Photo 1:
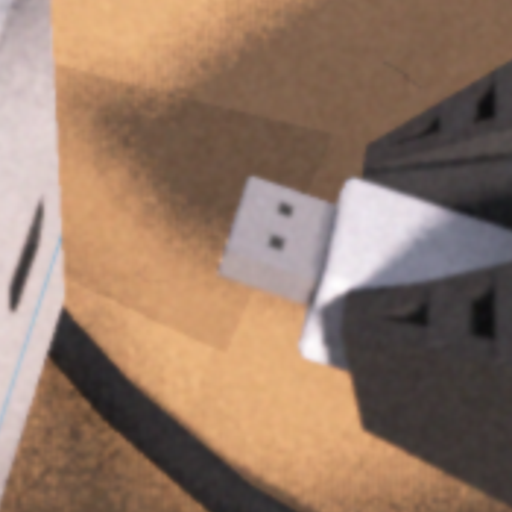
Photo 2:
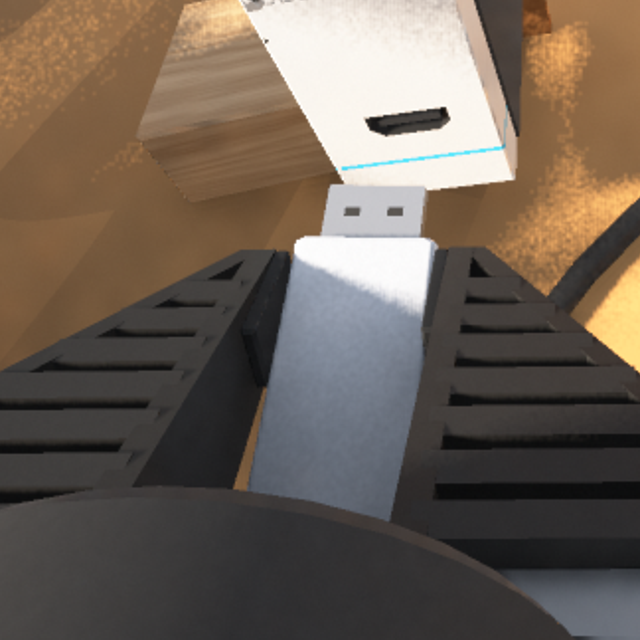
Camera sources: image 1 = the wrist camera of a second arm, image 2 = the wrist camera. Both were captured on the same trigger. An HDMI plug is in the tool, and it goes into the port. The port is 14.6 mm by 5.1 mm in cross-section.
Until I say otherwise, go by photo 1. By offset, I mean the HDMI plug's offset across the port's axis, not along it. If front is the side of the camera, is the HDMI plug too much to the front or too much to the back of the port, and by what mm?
Too much to the front, 4.2 mm.
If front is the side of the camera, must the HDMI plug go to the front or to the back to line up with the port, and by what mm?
To the back, 4.2 mm.
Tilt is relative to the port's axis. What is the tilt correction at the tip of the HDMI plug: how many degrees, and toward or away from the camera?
6° away from the camera
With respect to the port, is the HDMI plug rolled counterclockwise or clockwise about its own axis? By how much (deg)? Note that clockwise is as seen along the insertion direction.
10° clockwise
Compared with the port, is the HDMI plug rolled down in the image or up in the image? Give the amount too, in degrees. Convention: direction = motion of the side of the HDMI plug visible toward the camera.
10° up
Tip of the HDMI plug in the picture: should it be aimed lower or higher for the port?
lower
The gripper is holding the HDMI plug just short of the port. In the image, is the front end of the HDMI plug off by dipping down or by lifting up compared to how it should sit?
up
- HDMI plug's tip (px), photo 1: (230, 230)
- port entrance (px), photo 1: (27, 258)
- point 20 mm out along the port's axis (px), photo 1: (227, 283)
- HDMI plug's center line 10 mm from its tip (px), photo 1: (332, 265)
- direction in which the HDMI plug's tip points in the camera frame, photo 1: [-0.94, -0.32, 0.15]
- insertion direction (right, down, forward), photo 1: [-0.97, -0.10, 0.23]
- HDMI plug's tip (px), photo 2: (380, 190)
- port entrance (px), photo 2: (408, 122)
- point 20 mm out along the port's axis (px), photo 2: (393, 216)
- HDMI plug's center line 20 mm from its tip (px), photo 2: (361, 327)
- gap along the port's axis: 20.2 mm
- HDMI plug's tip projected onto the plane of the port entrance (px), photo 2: (398, 95)
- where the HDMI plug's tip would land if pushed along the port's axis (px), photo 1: (24, 205)
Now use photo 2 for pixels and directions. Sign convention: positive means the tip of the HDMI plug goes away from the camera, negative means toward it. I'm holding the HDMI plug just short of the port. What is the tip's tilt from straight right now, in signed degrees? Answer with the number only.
-13
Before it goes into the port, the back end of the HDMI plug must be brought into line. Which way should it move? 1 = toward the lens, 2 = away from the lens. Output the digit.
1
